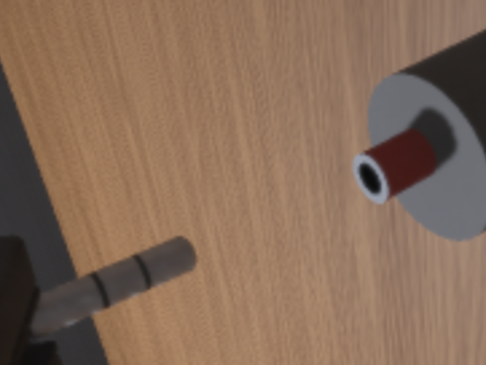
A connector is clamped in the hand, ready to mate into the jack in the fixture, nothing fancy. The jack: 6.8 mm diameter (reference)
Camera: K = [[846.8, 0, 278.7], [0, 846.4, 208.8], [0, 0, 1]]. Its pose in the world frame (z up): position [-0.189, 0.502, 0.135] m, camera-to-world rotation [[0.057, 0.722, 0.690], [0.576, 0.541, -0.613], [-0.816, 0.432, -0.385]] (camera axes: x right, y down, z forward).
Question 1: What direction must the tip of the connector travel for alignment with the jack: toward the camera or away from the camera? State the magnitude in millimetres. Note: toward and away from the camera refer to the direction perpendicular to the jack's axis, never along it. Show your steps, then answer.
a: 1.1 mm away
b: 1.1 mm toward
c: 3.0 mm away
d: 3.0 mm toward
Tip at (191, 250), jack at (370, 178)
Gap along the axis ≈ 38.7 mm
Pushed straight in, it lands at (367, 157)
Its miss has a component of 7.9 px toward the camera
Scale that way ≈ 2.61 px/mm
Offset = 7.9 / 2.61 = 3.0 mm
Final answer: c
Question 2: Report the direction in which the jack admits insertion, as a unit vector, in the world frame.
[0.00, 0.00, -1.00]
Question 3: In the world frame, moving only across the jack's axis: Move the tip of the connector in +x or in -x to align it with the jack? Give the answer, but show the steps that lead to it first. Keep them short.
Move down in the image ≈ 3.7 mm, along [0.66, 0.75, 0.00]
Move away from the camera ≈ 3.0 mm, along [0.75, -0.66, 0.00]
x: 3.7 × 0.66 + 3.0 × 0.75 = 4.7 mm
Final answer: +x
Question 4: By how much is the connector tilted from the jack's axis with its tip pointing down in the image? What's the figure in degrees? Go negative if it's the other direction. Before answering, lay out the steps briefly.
Tip at (191, 250)
20 mm back along its center line: (80, 298)
If it were straight, that would be at (84, 307)
The difference has a component of 9.5 px up in the image
At about 6.24 px/mm, that's 9.5 / 6.24 = 1.5 mm
Its rear end leans asin(1.5 / 20) = 4° that way, so its tip points down in the image
Final answer: +4
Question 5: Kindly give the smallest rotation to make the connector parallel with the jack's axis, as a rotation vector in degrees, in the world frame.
[-2, 4, 0]
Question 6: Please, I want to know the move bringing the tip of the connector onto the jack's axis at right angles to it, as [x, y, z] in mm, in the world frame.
[4.7, 0.8, 0.0]
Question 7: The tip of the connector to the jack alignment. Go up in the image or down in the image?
down
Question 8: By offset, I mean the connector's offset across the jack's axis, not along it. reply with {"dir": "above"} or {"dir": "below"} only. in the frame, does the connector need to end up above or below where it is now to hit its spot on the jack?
{"dir": "below"}
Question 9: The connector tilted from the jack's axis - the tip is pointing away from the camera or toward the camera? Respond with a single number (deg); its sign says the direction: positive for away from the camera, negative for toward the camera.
+1
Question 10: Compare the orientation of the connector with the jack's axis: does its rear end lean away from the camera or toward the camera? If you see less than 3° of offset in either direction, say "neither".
neither
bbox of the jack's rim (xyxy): [358, 162, 381, 194]
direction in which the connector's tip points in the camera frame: [0.84, -0.36, 0.40]
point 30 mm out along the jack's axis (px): (238, 249)
